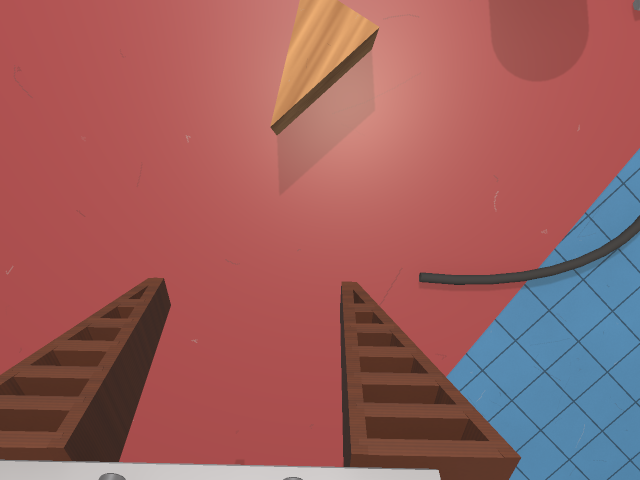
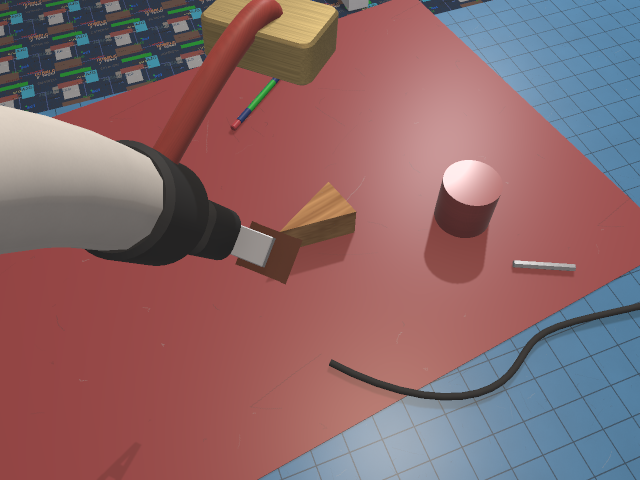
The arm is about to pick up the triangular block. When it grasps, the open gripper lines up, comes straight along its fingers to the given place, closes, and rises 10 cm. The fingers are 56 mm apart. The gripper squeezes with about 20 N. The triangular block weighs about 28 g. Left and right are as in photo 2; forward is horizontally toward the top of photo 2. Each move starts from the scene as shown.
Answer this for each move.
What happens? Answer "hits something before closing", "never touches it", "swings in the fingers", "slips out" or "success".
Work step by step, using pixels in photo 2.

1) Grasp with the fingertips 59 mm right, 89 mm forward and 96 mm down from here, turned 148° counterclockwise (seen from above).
Open fingertips: (304, 196) and (338, 237)
Their height above the table: 18 mm
Way in: clear.
The fingers overlap it by 20 mm from their tips.
Width at the pads: 39 mm
Once gripped, the pads press on it about 20° from head-on.
Weight: about 28 g
Center of mass: (321, 218)
The pads can hold that.
Answer: success

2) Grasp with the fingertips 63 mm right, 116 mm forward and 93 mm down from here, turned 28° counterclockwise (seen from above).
Open fingertips: (295, 191) and (354, 188)
Their height above the table: 22 mm
Way in: clear.
The fingers overlap it by 16 mm from their tips.
They meet a corner or a slope.
That's too steep for friction to hold.
Answer: slips out

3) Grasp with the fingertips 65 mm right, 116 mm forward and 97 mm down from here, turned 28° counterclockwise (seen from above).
Open fingertips: (298, 195) and (357, 192)
Their height above the table: 17 mm
Way in: clear.
The fingers overlap it by 21 mm from their tips.
They meet a corner or a slope.
That's too steep for friction to hold.
Answer: slips out

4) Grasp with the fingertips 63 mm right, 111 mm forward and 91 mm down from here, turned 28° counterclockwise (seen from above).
Open fingertips: (295, 195) and (356, 192)
Their height above the table: 23 mm
Way in: clear.
The fingers overlap it by 14 mm from their tips.
They meet a corner or a slope.
That's too steep for friction to hold.
Answer: slips out

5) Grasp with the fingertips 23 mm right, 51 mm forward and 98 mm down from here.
Open fingertips: (252, 240) and (309, 262)
Their height above the table: 16 mm
Way in: clear.
Between the pads: nothing. They close 4 mm to the side of it.
Answer: never touches it

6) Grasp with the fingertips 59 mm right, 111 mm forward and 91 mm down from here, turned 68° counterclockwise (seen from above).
Open fingertips: (298, 209) and (343, 177)
Their height above the table: 23 mm
Way in: a finger hits the triangular block at (304, 213).
Answer: hits something before closing
